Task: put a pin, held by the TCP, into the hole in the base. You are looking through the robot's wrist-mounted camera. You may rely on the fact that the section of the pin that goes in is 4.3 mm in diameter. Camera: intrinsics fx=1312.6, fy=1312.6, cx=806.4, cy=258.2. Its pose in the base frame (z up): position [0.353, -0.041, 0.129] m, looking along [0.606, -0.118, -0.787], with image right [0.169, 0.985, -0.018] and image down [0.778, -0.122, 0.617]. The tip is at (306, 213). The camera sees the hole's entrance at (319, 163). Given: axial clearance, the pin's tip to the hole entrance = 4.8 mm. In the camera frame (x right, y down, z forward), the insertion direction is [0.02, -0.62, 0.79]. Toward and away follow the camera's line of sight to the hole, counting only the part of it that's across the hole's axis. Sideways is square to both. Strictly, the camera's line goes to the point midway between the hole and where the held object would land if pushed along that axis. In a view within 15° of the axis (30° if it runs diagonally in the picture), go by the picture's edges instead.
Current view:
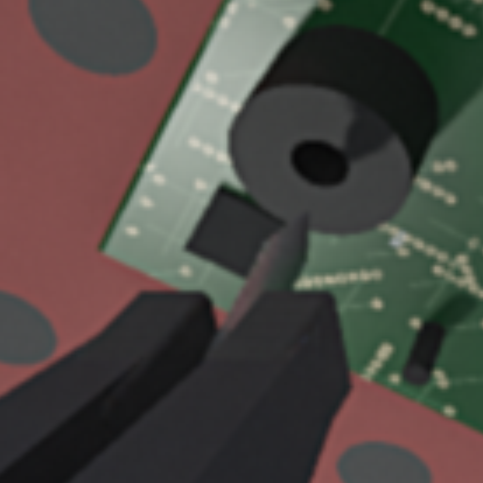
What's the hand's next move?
Shift the pin 1.2 mm to the left and 2.8 mm toward the viewer. Then guide it straight in.

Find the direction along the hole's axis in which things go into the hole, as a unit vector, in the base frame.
[0.00, 0.00, -1.00]

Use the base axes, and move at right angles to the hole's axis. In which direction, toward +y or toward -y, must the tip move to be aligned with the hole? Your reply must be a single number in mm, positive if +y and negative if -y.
1.1

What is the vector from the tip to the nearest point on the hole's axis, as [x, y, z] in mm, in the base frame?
[-2.8, 1.1, 0.0]

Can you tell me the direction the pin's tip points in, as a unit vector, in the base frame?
[-0.01, -0.01, -1.00]
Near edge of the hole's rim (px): (330, 143)
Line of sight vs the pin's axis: 42°
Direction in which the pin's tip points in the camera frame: [0.01, -0.62, 0.78]
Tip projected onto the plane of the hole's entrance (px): (320, 186)
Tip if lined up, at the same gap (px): (305, 190)
